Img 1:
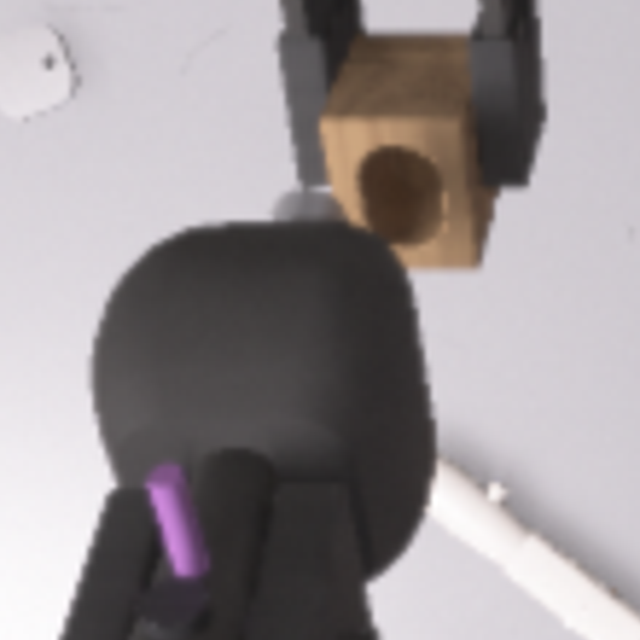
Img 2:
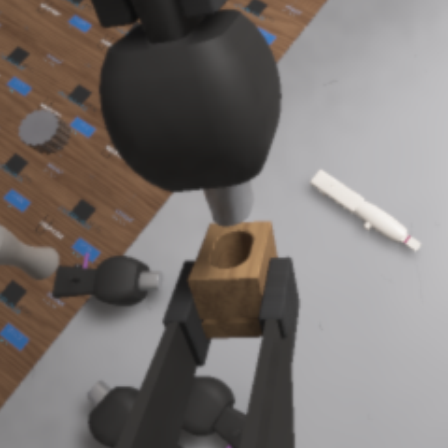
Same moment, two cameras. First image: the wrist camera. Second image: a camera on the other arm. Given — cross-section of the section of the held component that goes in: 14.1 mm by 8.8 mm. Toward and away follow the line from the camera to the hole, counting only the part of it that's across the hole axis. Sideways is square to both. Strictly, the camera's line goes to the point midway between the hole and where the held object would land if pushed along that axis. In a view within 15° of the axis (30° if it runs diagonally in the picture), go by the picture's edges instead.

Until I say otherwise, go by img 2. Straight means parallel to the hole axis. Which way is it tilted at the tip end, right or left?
right

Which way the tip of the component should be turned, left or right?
It should be turned to the left.

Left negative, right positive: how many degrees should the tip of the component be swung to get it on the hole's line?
-4°

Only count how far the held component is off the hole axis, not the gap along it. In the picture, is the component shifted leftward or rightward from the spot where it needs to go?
It's shifted rightward.

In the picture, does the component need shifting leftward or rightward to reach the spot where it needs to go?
It needs shifting leftward.

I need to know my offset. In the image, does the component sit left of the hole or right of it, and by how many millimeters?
Right of it, 2.8 mm

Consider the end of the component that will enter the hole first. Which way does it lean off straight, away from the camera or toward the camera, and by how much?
Toward the camera, 4°

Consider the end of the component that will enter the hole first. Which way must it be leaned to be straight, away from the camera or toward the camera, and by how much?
Away from the camera, 4°

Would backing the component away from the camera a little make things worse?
No
